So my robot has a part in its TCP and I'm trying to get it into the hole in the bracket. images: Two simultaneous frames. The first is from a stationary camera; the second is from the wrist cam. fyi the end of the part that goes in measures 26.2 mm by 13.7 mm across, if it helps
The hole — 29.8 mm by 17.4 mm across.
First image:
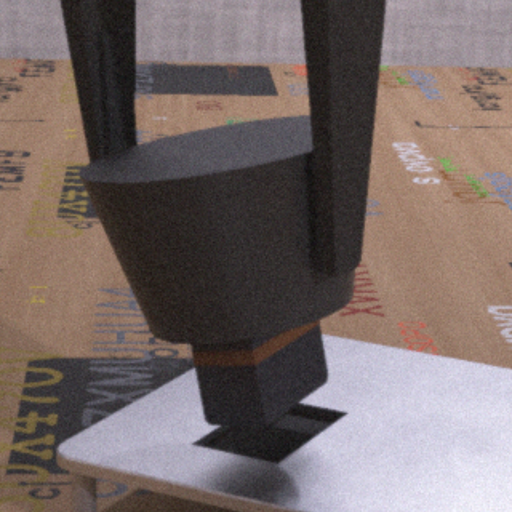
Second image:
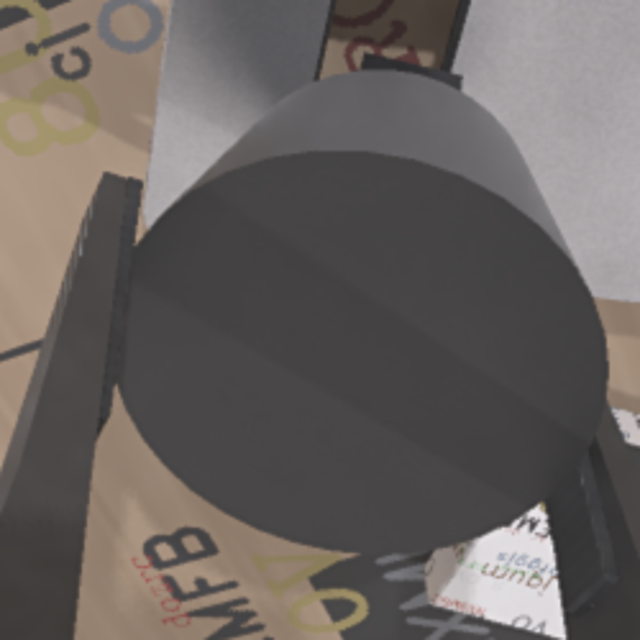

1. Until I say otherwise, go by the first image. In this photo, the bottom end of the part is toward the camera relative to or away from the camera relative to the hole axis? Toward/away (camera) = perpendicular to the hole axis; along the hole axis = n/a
toward

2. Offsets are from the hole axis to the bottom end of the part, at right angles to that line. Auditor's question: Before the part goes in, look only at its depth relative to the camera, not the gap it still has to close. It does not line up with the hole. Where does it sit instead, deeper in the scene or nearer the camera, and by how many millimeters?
Nearer the camera, 5.2 mm

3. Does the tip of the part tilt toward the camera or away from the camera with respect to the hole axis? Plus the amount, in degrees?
toward, 3.4°

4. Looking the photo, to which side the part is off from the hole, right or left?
Left

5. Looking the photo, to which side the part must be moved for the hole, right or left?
Right

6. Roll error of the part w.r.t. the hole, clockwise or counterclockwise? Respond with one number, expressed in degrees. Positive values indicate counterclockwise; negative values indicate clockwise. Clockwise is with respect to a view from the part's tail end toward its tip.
-1.4

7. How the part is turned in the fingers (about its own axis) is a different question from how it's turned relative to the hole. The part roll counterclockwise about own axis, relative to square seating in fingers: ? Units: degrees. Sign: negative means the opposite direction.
13.5

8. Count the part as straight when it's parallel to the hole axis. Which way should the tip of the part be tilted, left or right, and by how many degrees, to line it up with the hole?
Left, 11.0 degrees

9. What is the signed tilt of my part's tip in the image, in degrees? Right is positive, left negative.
11.0°
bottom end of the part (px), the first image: [269, 403]
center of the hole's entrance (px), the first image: [272, 428]
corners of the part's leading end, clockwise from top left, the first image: [209, 425], [271, 383], [326, 382], [266, 425]
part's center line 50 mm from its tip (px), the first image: [225, 157]
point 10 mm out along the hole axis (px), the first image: [273, 381]
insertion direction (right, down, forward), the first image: [-0.04, 0.96, 0.28]
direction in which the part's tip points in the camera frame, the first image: [0.15, 0.96, 0.23]
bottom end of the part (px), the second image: [390, 138]
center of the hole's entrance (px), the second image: [380, 82]
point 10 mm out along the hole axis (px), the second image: [387, 116]
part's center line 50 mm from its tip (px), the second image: [348, 362]
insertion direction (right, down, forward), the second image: [0.04, -0.56, 0.82]
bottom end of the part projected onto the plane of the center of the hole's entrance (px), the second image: [385, 113]
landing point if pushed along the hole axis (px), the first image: [268, 437]
